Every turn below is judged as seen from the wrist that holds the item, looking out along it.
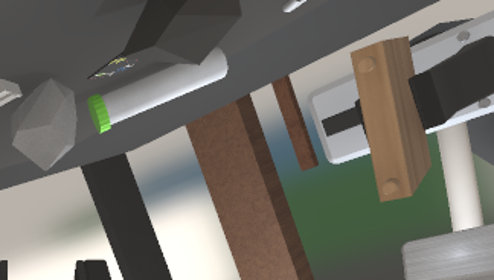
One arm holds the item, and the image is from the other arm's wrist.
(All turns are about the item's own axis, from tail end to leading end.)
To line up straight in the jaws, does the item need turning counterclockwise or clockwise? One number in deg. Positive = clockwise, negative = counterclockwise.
6
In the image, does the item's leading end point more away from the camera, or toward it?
toward
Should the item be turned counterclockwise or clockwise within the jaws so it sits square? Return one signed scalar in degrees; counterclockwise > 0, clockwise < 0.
-6
